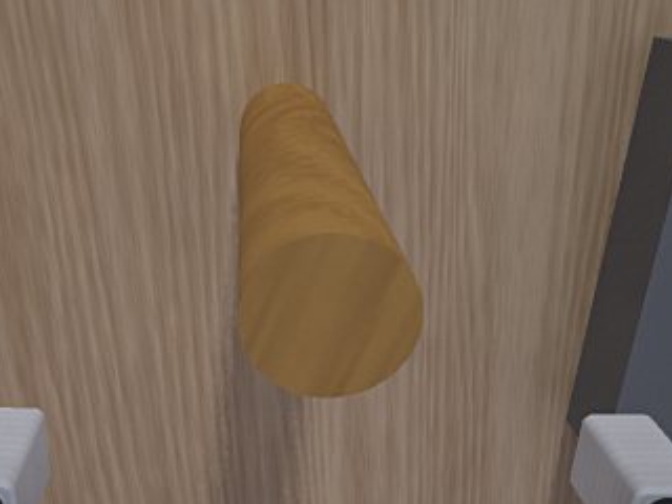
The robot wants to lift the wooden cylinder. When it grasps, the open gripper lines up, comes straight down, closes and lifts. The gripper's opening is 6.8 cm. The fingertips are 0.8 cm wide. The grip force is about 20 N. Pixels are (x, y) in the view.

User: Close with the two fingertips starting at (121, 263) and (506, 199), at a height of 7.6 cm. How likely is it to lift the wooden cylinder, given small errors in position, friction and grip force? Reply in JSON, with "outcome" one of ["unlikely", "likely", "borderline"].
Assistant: {"outcome": "likely"}
